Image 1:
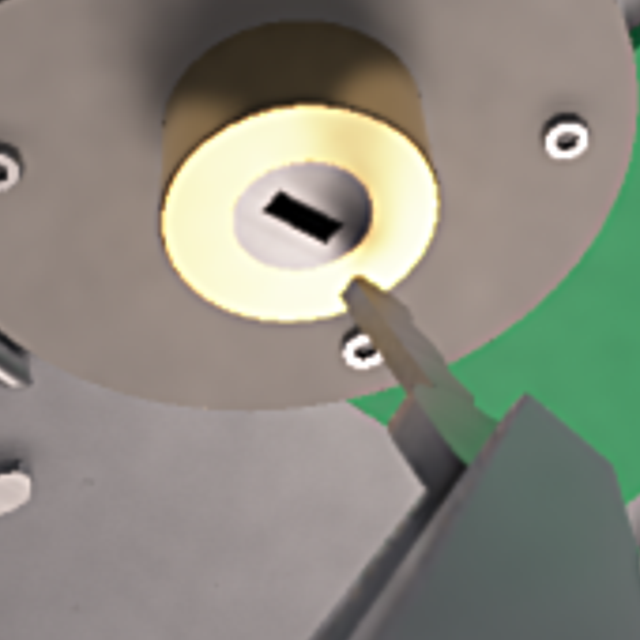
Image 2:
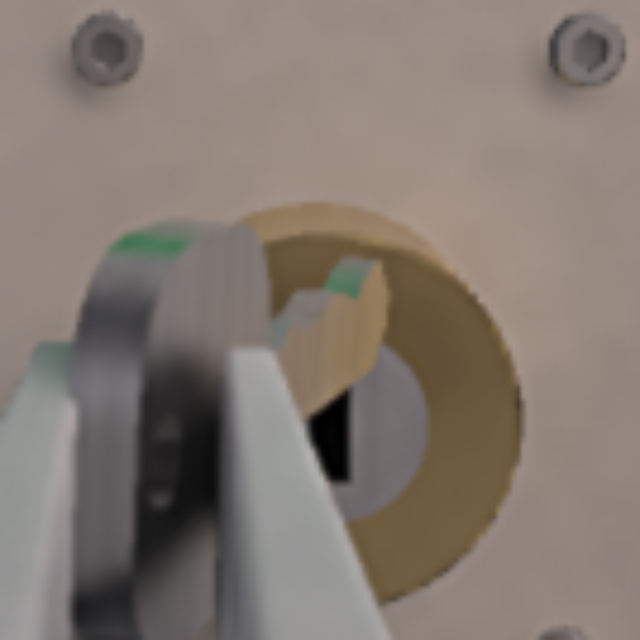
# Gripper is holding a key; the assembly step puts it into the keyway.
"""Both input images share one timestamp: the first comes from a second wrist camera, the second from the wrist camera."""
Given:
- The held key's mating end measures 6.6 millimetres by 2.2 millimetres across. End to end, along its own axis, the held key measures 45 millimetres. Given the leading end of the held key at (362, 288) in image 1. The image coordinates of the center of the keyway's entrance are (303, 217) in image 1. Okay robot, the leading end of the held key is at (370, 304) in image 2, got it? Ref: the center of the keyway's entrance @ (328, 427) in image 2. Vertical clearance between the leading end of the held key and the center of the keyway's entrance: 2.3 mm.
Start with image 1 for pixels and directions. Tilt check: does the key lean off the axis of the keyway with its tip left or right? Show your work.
Tip at (362, 288)
20 mm back along its center line: (438, 388)
If it were straight, that would be at (383, 452)
The difference has a component of 60.8 px right
At about 12.56 px/mm, that's 60.8 / 12.56 = 4.8 mm
Its tail end leans asin(4.8 / 20) = 14° that way, so its tip points left
=> left
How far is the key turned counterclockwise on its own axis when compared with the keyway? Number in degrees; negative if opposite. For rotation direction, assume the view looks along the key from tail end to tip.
-2
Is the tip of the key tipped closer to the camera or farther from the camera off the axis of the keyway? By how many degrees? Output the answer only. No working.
14° farther
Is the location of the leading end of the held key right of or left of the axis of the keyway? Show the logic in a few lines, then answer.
Tip at (362, 288), keyway at (303, 217)
Gap along the axis ≈ 2.3 mm
Pushed straight in, it lands at (360, 271)
Its miss has a component of 51.3 px right
Scale that way ≈ 11.2 px/mm
Offset = 51.3 / 11.2 = 4.6 mm
=> right
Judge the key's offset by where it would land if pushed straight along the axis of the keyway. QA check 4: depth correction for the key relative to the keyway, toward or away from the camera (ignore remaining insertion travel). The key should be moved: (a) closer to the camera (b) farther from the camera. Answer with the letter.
a
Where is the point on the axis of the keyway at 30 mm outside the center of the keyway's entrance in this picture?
(324, 471)
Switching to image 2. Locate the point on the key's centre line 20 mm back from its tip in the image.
(276, 364)
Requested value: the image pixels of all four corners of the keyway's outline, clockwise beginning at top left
(307, 370), (351, 371), (349, 482), (306, 482)
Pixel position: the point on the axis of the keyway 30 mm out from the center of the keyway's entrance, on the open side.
(376, 579)
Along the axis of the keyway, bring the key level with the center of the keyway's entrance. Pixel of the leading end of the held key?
(367, 297)
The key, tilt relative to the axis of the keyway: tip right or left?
right
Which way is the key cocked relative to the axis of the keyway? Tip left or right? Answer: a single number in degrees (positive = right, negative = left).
20
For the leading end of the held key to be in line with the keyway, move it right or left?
left
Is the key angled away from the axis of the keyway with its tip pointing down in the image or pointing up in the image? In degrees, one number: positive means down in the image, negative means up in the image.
1
